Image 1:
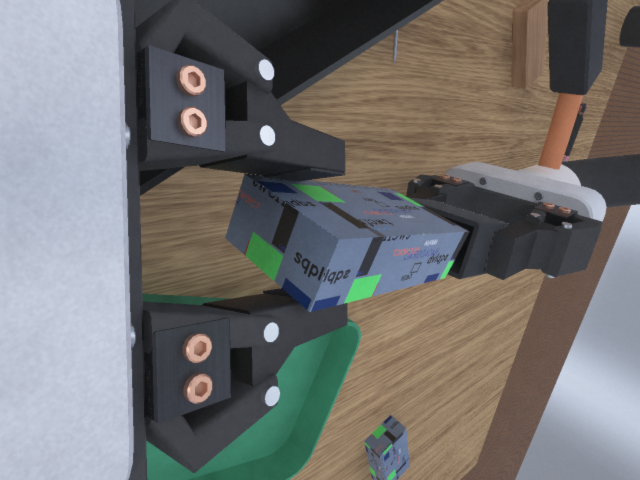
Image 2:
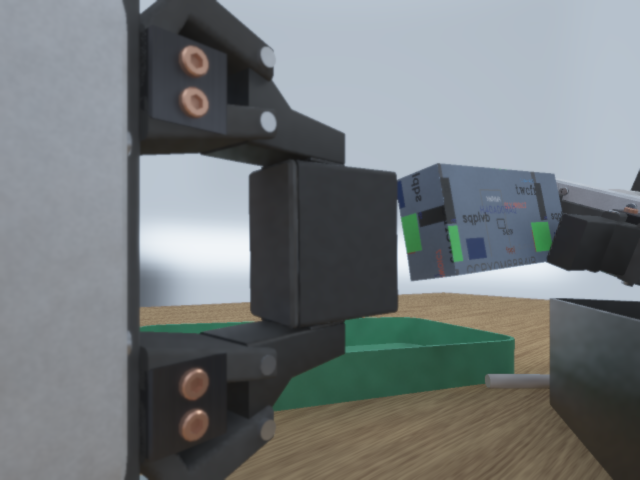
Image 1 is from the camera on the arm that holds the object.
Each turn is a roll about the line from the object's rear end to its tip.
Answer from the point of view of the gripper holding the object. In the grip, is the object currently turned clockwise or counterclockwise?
Clockwise
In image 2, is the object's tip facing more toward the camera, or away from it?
Toward
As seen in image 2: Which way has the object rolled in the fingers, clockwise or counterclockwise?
Counterclockwise
